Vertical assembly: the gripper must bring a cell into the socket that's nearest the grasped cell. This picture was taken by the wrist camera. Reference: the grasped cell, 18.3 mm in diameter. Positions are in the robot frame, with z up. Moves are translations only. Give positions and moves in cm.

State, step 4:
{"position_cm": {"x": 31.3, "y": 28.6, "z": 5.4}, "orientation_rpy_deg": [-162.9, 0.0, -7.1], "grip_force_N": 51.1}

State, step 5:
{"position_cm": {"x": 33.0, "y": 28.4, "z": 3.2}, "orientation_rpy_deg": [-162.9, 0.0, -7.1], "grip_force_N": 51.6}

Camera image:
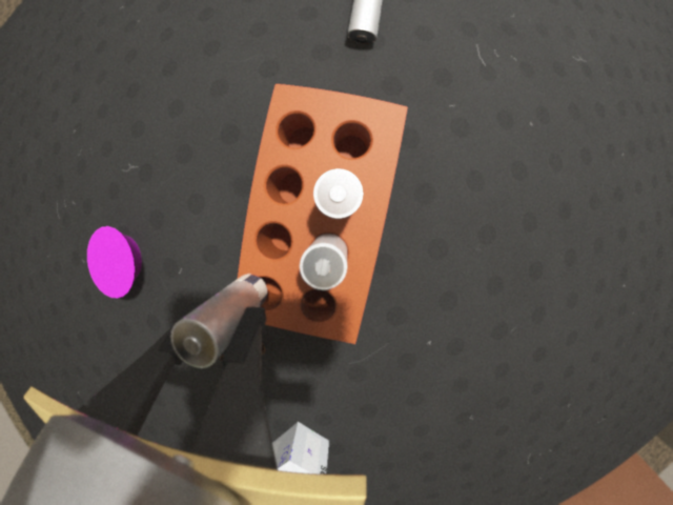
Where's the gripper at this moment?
{"x": 33.0, "y": 28.4, "z": 3.2}
